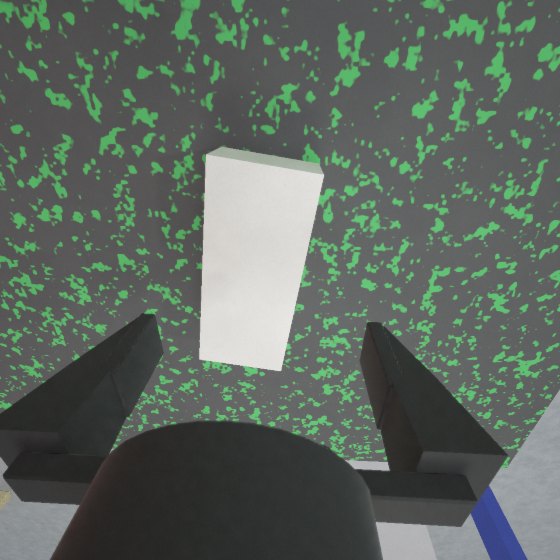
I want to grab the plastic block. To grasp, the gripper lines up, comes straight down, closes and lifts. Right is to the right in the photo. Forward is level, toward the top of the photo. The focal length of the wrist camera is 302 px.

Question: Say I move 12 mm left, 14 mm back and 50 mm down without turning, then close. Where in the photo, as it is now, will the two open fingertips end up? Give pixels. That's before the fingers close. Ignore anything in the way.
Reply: (177, 294) and (318, 299)

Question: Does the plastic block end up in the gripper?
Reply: No

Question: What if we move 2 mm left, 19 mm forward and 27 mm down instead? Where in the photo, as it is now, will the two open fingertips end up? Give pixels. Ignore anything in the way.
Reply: (170, 258) and (351, 264)

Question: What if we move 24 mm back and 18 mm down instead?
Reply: (184, 347) and (348, 354)
